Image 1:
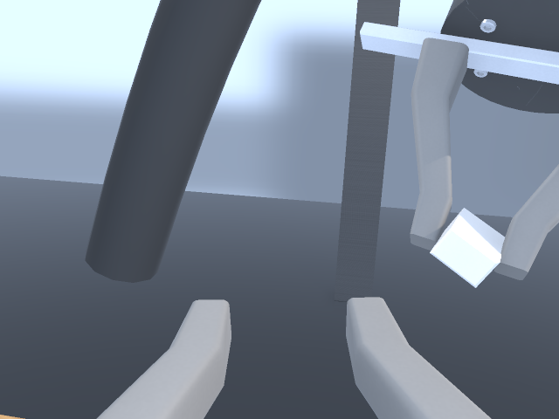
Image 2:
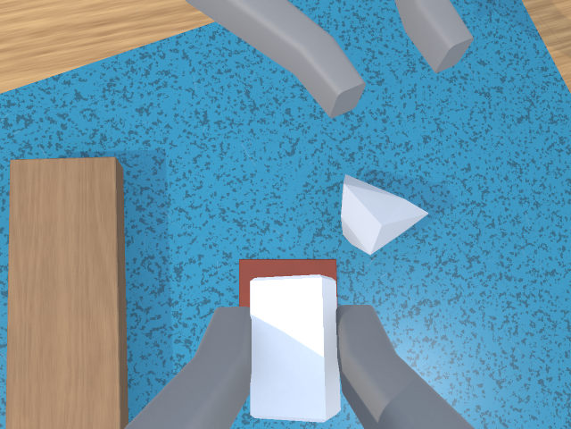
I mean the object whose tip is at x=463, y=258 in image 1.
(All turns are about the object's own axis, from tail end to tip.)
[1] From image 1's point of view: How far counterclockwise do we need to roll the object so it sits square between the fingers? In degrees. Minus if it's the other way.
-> 20.9
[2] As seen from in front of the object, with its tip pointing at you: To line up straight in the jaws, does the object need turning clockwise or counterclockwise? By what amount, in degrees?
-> 20.9° counterclockwise
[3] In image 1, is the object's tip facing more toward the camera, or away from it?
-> Toward
